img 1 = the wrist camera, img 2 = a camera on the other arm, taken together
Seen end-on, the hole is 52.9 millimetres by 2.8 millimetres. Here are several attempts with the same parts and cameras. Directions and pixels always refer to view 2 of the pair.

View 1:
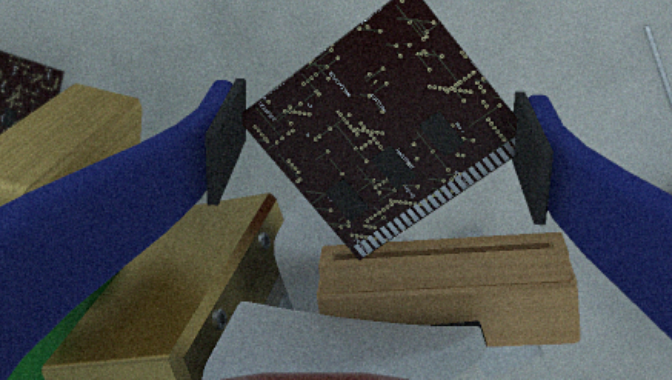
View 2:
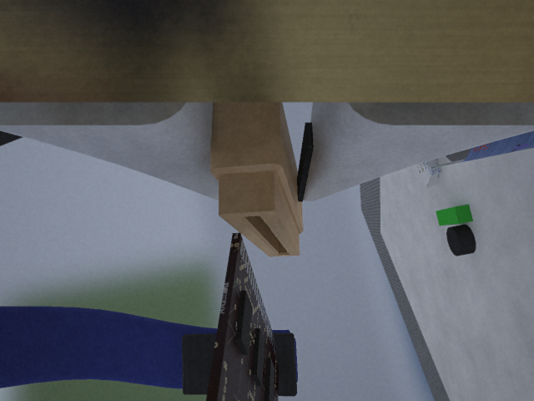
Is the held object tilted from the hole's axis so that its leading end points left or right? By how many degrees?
4 degrees right
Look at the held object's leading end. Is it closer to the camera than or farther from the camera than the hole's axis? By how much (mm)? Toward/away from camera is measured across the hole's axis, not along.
2.9 mm farther
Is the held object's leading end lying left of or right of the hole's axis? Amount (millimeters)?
3.0 mm left
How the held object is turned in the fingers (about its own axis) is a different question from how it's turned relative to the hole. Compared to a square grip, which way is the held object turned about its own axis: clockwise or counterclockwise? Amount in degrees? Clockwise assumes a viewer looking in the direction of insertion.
1 degree clockwise
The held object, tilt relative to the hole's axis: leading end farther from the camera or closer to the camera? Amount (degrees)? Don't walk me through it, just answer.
31 degrees farther

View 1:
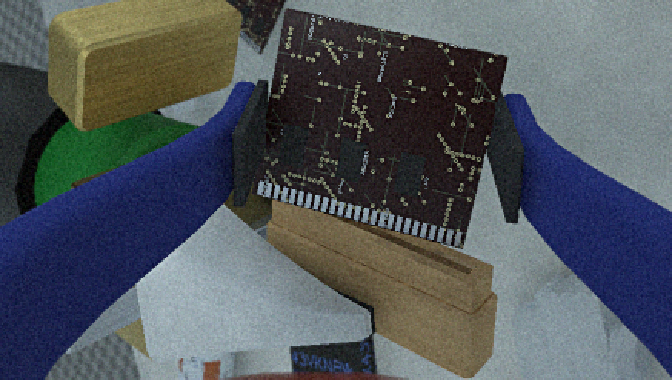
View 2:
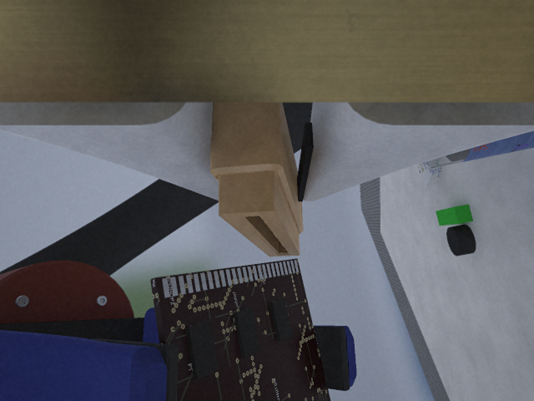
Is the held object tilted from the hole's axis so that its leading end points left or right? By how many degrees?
11 degrees left
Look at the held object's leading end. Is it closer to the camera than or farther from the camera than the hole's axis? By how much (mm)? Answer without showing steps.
1.0 mm farther
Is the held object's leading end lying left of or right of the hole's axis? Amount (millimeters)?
7.6 mm left
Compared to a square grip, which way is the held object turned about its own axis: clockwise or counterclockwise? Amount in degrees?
6 degrees clockwise
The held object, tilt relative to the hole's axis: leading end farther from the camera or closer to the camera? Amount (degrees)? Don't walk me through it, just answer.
3 degrees closer

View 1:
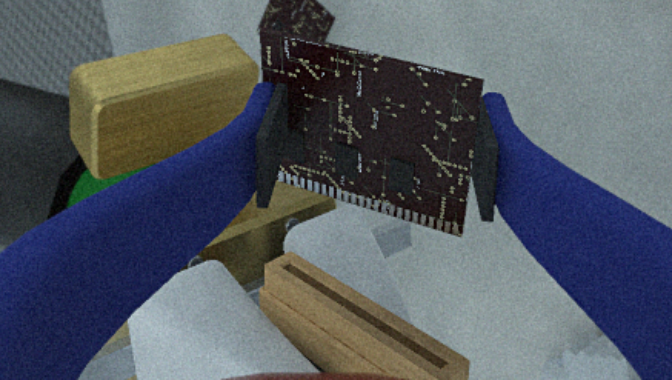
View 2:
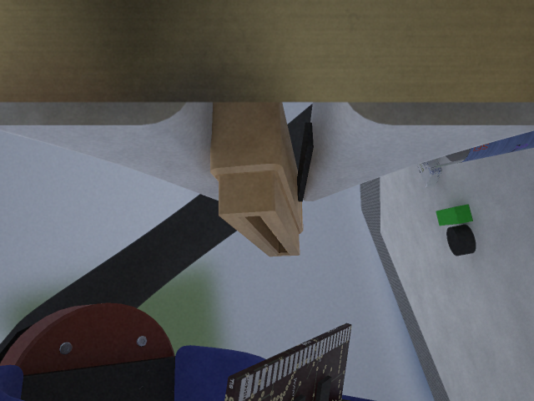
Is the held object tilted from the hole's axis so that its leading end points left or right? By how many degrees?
11 degrees right
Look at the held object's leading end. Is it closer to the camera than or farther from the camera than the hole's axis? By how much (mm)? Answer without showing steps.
7.2 mm closer
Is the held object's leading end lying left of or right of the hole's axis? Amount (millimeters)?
7.1 mm right
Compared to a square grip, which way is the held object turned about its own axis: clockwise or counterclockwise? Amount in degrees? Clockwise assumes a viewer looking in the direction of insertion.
18 degrees clockwise
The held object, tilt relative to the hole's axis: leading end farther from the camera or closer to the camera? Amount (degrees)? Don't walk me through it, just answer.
13 degrees closer

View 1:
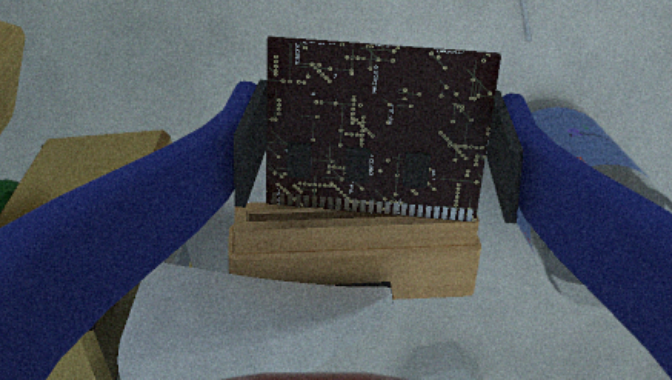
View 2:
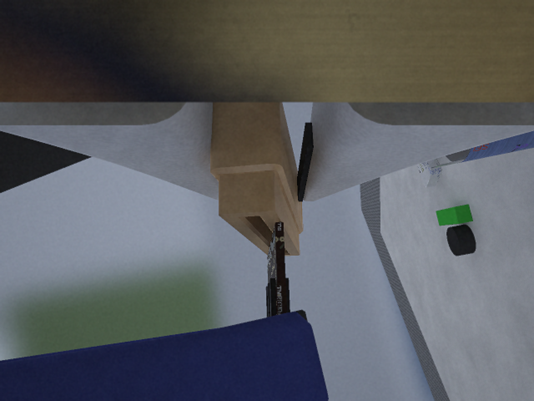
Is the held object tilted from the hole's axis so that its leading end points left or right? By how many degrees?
0 degrees
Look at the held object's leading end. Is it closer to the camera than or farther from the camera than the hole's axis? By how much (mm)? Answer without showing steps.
3.4 mm farther
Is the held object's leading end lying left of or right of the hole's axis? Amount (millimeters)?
0.4 mm right
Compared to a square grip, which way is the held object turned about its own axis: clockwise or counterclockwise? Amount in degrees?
0 degrees
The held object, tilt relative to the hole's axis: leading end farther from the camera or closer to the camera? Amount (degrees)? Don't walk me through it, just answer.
0 degrees
